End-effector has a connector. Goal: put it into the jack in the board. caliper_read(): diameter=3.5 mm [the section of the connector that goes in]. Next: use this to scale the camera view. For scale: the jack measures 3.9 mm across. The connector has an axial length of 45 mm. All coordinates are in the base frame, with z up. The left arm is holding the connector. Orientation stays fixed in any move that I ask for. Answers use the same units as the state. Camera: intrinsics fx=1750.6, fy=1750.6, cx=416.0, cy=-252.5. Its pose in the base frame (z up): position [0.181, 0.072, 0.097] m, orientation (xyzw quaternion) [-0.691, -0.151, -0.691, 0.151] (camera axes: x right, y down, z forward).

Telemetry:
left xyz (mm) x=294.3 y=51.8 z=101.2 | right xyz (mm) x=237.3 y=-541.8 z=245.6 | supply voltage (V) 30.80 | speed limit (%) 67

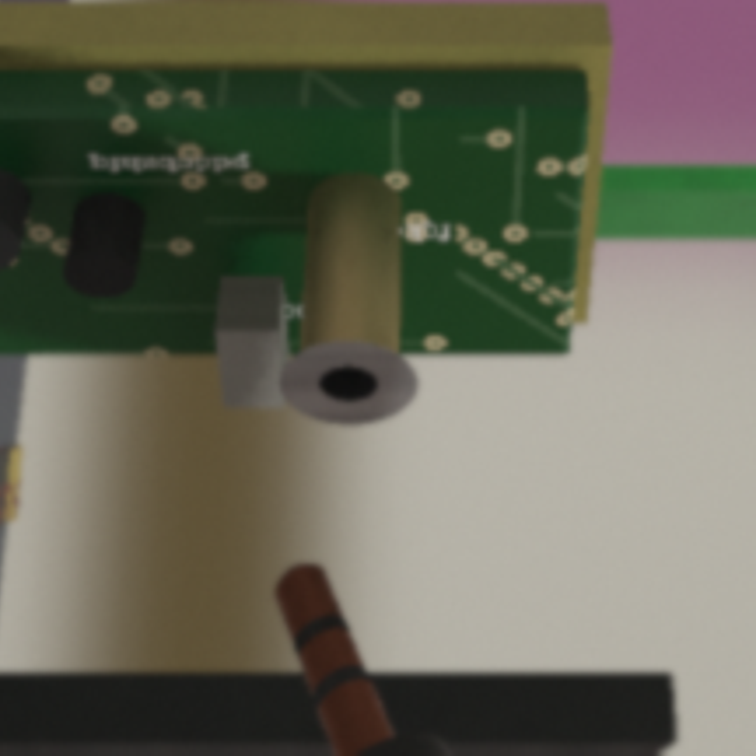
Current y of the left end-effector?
51.8 mm
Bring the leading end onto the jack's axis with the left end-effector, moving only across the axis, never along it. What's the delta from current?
x=-5.0 y=2.8 z=3.1
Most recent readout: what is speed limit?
67%
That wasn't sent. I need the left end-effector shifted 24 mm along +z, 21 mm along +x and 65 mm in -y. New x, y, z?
x=315.3 y=-13.2 z=125.2
